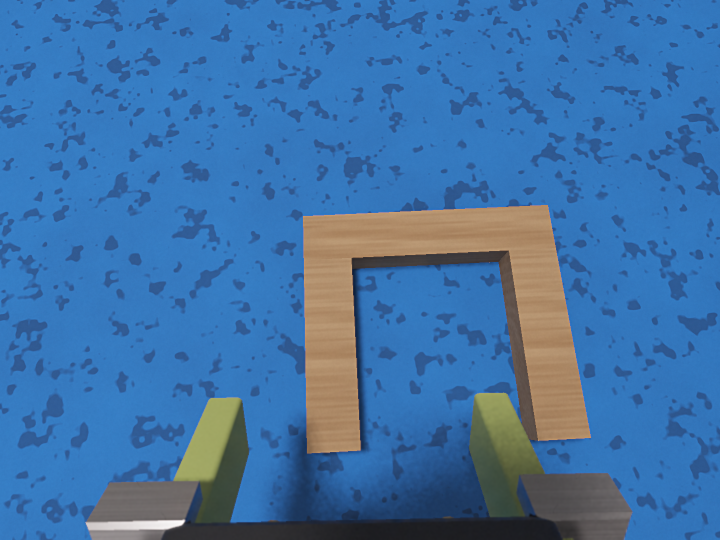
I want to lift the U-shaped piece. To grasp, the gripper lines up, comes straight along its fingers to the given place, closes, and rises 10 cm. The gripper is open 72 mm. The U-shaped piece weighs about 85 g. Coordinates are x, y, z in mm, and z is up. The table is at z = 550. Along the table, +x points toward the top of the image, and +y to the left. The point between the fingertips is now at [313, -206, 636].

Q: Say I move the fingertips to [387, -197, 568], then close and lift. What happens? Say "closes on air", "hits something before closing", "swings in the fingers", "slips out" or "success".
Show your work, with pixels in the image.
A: Open fingertips: [269, 268] and [412, 265]
Their height above the table: 18 mm
Way in: clear.
The fingers overlap it by 11 mm from their tips.
Width at the pads: 24 mm
Once gripped, the pads press on it head-on.
Weight: about 85 g
Center of mass: [431, 300]
The pads can hold that.
Answer: success

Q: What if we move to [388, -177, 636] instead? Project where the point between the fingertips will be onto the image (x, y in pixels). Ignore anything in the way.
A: [277, 209]

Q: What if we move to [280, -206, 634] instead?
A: [358, 538]

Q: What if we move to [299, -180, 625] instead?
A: [280, 468]

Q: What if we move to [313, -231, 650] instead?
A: [444, 424]

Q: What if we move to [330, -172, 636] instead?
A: [256, 369]

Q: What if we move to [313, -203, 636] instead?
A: [347, 424]

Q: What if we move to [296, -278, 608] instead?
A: [554, 472]
